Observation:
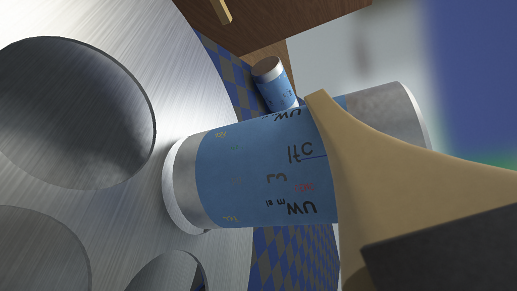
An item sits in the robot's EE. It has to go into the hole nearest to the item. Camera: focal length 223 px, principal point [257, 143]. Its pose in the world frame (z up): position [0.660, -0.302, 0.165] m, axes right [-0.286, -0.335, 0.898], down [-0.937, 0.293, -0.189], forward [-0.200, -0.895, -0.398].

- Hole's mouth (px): [200, 182]
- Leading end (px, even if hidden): [206, 179]
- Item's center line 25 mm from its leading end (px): [237, 174]
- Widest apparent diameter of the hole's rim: 99 px
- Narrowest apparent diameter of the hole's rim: 65 px
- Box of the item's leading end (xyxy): [172, 136, 229, 225]
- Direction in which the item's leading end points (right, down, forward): [-0.90, 0.19, 0.40]
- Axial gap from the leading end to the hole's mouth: 6 mm
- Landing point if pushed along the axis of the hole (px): [198, 180]

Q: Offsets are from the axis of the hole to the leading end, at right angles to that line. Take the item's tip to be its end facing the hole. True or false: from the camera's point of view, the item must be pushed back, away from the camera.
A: True

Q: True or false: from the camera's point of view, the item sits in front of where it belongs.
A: True

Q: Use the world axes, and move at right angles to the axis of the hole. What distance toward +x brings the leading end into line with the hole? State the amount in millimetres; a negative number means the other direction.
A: -2

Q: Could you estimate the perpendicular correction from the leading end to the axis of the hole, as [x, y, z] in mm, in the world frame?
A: [-2.3, -0.9, 0.0]

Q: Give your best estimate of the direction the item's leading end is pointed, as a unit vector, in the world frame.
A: [0.00, 0.00, -1.00]

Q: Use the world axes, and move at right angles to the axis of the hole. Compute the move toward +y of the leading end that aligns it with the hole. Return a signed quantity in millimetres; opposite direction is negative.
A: -1
